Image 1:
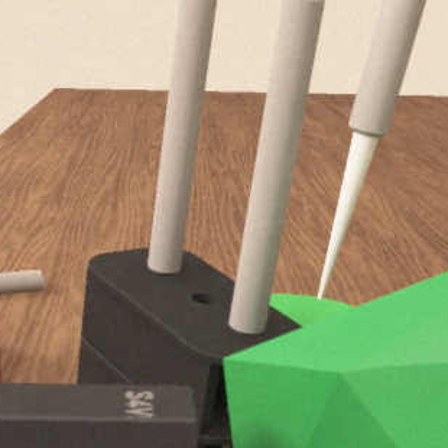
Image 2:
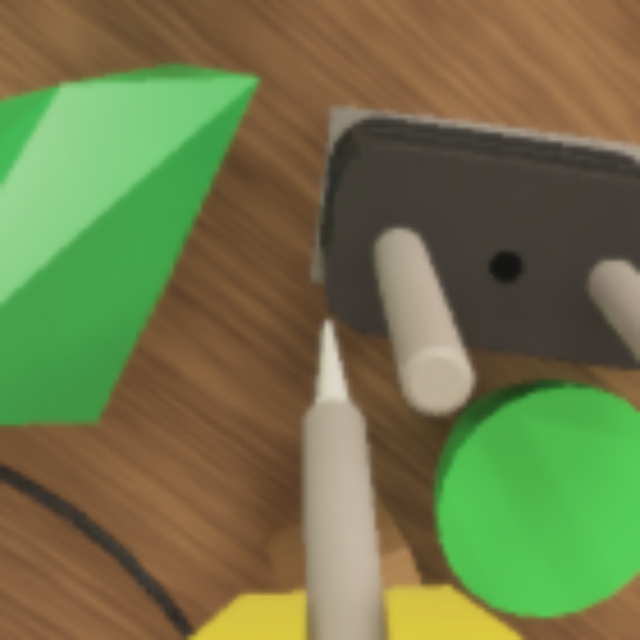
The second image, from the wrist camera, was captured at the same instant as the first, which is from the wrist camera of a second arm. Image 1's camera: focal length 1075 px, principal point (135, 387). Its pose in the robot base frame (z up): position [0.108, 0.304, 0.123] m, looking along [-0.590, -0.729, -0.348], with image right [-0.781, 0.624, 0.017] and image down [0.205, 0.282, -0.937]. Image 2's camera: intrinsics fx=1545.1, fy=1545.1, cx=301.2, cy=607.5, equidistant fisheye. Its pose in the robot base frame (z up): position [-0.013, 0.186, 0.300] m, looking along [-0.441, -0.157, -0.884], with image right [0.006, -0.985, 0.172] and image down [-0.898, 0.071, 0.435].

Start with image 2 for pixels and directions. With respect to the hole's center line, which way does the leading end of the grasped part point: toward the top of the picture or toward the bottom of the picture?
up

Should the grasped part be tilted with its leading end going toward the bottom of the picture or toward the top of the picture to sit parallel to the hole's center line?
down

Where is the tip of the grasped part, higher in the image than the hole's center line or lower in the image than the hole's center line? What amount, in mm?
lower, 7.6 mm

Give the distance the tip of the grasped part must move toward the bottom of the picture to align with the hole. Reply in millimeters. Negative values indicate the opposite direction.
-7.6
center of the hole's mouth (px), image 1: (202, 298)
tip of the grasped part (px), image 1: (319, 298)
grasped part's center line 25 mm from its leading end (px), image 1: (348, 198)
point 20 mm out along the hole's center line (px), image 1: (213, 225)
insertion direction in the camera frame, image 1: [-0.11, 0.87, 0.48]
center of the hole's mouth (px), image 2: (506, 267)
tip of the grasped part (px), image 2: (327, 324)
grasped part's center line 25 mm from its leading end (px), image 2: (331, 382)
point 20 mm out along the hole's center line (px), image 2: (522, 293)
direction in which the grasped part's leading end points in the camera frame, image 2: [-0.01, -0.53, 0.85]
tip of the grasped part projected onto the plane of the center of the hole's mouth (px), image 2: (326, 307)
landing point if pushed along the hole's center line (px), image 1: (310, 341)
